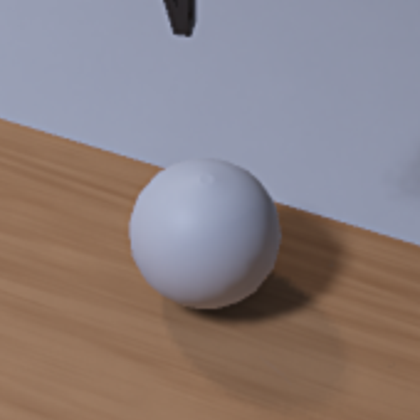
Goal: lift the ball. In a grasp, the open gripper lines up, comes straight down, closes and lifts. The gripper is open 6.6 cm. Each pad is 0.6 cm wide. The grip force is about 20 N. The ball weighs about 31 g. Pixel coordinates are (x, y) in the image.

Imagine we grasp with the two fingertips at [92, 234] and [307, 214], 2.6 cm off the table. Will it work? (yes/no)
yes
